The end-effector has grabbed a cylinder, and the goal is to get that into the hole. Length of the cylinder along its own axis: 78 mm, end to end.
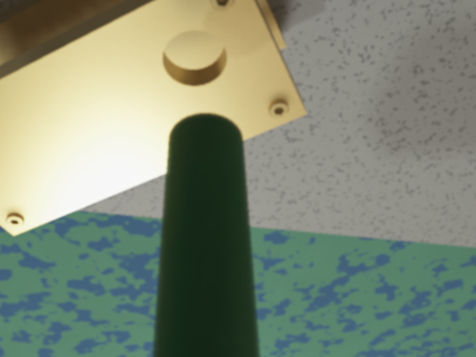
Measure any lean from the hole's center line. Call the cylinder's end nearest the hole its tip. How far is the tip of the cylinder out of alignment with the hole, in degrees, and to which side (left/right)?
3.3 degrees, right

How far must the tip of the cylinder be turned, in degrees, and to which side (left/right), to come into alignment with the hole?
3.3 degrees, left

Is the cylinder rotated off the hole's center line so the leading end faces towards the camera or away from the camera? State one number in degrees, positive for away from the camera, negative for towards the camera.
-0.3

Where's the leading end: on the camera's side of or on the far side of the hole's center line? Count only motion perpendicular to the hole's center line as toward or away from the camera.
camera's side

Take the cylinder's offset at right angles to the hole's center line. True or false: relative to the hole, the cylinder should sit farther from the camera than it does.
True

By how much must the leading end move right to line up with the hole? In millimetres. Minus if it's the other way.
-0.8

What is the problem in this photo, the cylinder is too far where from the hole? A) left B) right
B
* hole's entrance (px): (194, 59)
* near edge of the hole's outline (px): (192, 30)
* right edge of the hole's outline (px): (226, 57)
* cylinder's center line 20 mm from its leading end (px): (205, 229)
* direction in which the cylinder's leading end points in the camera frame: [-0.03, -0.74, 0.67]
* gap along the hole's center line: 28.3 mm
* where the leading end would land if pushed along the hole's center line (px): (197, 55)
